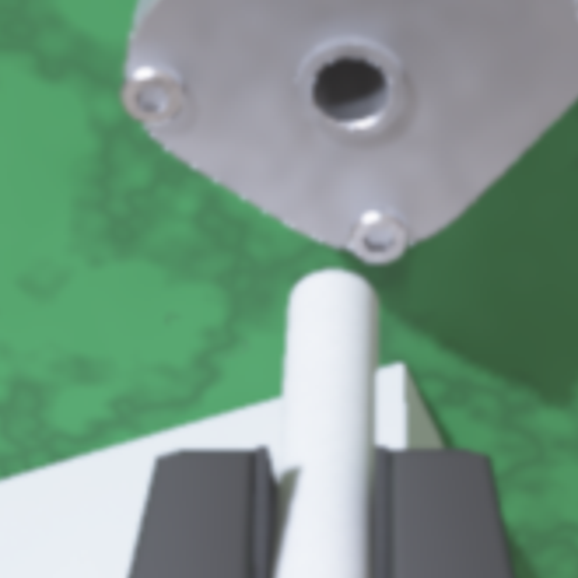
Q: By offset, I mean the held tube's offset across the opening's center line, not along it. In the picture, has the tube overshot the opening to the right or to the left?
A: It has overshot to the left.
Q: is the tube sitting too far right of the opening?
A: no
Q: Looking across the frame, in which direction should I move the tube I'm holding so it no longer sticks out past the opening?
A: To the right.
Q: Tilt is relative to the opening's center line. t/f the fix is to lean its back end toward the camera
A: true
